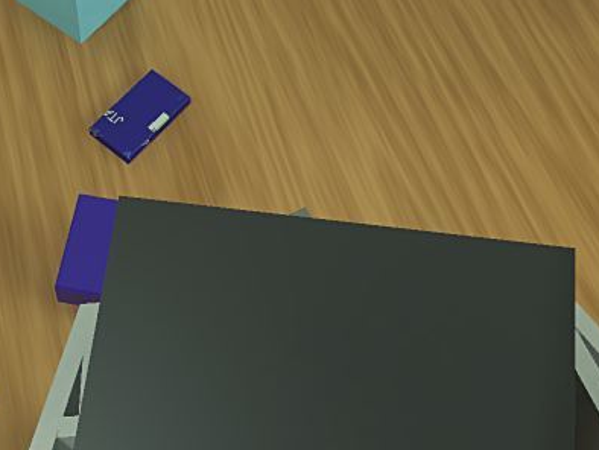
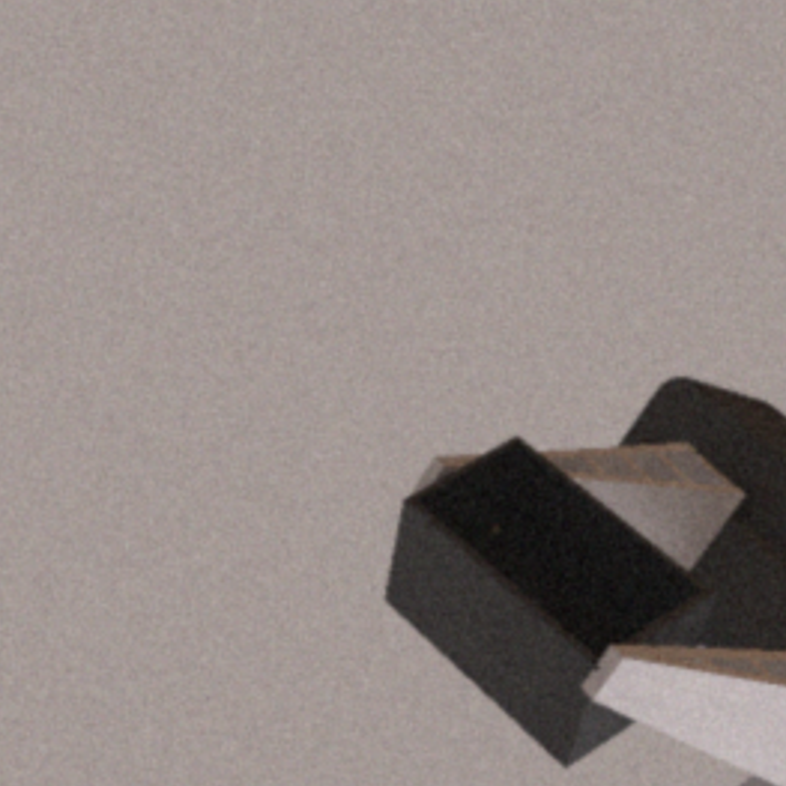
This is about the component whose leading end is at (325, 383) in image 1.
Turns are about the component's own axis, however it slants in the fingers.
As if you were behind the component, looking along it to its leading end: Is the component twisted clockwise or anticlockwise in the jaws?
Clockwise
